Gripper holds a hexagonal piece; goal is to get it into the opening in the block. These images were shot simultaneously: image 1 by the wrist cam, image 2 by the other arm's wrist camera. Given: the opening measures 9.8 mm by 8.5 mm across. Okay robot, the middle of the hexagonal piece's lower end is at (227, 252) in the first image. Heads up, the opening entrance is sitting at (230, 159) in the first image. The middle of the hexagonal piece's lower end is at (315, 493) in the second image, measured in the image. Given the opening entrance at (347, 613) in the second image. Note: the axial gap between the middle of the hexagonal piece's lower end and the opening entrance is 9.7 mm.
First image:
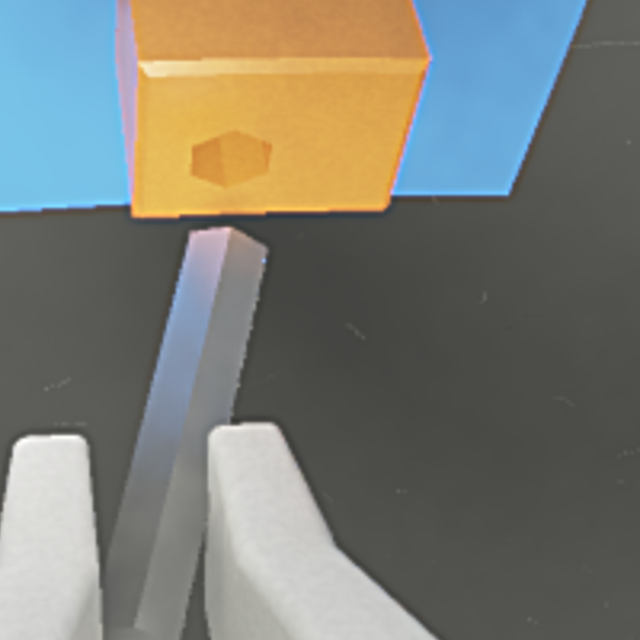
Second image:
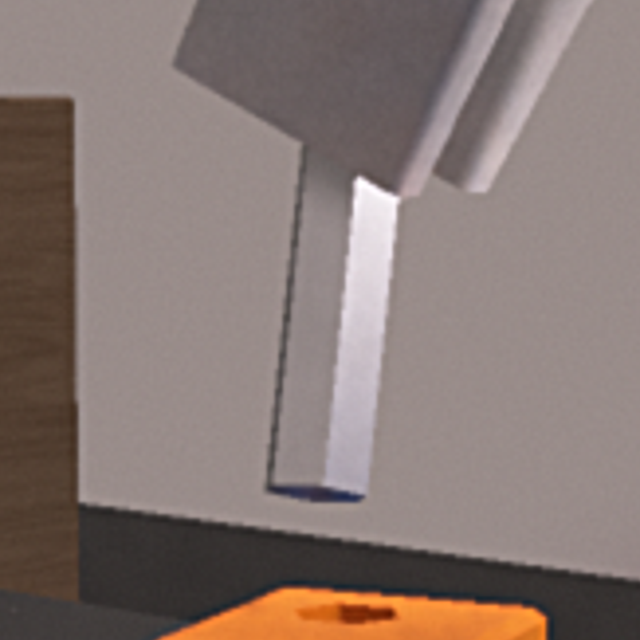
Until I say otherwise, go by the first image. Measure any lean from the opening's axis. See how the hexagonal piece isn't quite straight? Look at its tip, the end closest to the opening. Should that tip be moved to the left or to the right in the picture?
Left
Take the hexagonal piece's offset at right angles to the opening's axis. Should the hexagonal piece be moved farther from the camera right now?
No
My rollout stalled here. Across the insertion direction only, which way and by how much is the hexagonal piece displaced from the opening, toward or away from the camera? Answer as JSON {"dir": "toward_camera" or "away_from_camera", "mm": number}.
{"dir": "away_from_camera", "mm": 3.3}
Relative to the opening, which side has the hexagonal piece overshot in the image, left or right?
Left
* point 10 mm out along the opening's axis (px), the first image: (243, 233)
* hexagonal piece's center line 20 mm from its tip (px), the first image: (188, 416)
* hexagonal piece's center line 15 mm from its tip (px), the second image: (333, 318)
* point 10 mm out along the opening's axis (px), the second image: (349, 495)
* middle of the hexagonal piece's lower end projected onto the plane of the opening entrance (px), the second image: (313, 607)
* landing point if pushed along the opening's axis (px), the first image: (216, 181)
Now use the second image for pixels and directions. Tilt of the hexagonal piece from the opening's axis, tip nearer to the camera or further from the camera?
nearer
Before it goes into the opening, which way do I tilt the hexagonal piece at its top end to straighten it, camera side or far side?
Camera side
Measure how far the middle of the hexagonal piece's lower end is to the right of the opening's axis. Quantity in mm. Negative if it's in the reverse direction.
-2.9
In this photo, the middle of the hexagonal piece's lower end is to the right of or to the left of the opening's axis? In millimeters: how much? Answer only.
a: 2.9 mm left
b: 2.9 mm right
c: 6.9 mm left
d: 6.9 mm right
a
